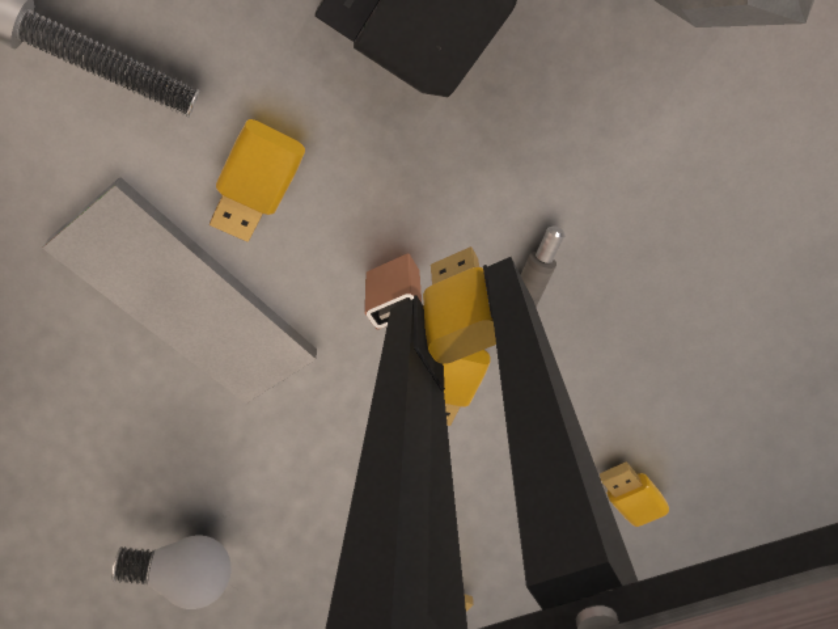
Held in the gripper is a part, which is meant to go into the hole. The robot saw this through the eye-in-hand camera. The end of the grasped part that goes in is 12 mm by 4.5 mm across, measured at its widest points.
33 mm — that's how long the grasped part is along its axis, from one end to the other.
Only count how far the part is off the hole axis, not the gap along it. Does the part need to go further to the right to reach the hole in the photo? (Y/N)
N
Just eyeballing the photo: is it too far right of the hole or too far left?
It's too far right.
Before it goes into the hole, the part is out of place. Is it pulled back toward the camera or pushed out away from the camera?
Pulled back
